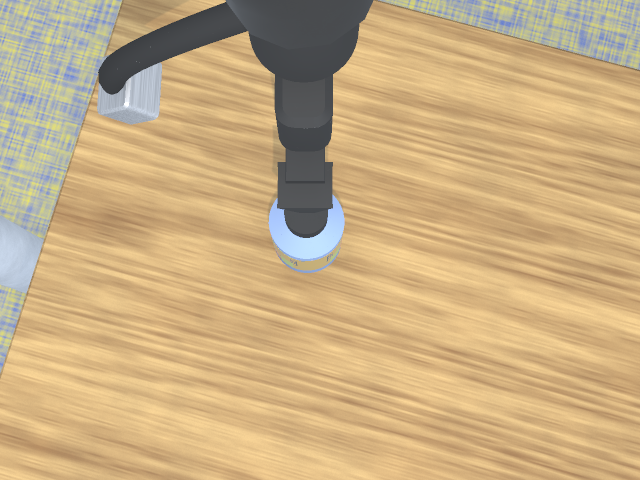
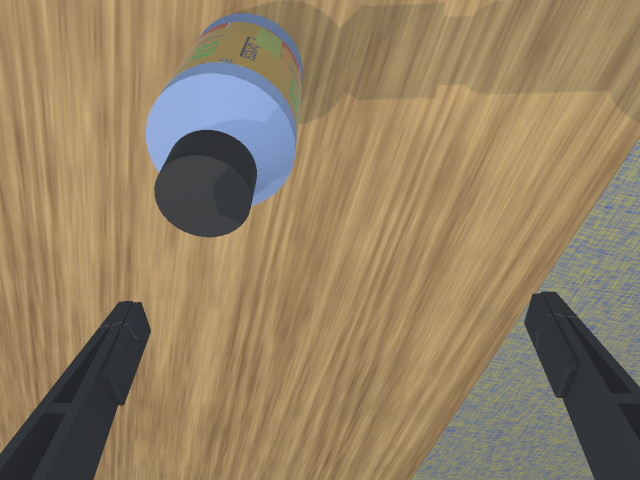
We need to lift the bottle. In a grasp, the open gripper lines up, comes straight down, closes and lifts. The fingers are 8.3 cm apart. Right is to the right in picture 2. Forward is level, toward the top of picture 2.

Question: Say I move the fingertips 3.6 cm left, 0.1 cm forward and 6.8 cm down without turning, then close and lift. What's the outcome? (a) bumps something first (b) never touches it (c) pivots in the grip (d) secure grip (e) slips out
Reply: d

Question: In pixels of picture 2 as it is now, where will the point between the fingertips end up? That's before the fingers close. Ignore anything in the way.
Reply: [220, 160]

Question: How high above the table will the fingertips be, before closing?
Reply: 8.9 cm

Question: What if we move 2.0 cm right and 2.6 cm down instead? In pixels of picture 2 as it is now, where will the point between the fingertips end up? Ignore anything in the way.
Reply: [412, 241]

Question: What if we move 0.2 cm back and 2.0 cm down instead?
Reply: [333, 260]

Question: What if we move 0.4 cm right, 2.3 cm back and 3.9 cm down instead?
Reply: [344, 275]

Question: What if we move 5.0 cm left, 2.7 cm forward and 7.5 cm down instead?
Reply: [166, 71]
